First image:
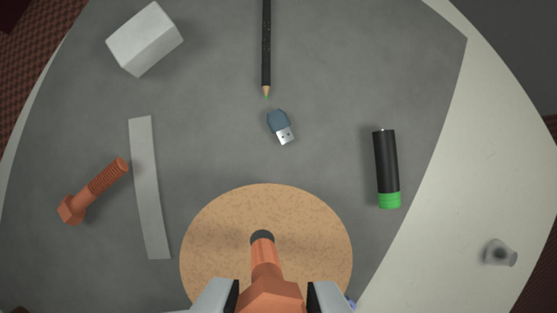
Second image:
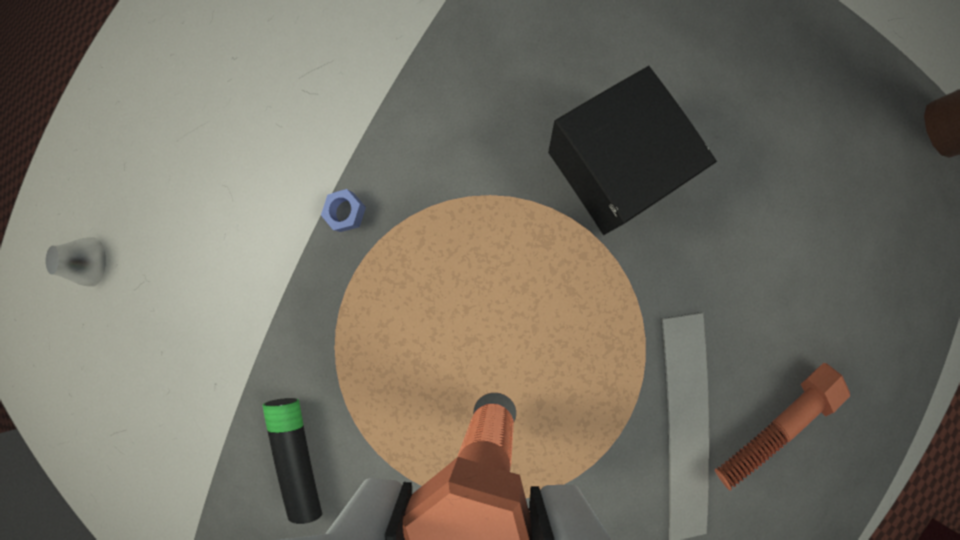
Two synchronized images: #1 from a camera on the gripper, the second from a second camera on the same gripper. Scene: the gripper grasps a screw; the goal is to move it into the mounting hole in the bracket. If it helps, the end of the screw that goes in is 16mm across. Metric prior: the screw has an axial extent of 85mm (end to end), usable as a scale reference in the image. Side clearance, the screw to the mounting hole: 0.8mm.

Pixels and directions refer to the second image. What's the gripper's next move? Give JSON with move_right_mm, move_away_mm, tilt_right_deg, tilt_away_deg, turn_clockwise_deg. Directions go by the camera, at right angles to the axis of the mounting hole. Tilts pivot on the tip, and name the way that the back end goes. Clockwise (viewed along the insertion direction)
{"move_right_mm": 0.1, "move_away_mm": 0.5, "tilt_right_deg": 0, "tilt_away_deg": 0, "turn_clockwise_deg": 0}
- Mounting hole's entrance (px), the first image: (262, 241)
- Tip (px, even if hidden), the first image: (263, 248)
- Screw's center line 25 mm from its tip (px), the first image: (265, 263)
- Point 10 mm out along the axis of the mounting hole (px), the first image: (262, 245)
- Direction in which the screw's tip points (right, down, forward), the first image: [-0.10, 0.00, 1.00]
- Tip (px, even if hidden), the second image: (492, 423)
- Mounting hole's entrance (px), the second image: (494, 413)
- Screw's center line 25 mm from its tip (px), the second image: (487, 446)
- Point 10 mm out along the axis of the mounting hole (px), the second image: (493, 420)
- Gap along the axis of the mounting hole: 15.1 mm
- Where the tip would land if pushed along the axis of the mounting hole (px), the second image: (494, 412)
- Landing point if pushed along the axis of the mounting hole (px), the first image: (262, 241)

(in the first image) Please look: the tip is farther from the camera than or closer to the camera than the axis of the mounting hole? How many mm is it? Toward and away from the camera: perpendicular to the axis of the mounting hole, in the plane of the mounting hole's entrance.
0.5 mm farther

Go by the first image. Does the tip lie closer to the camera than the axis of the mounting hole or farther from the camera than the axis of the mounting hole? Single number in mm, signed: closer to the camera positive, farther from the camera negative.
-0.5
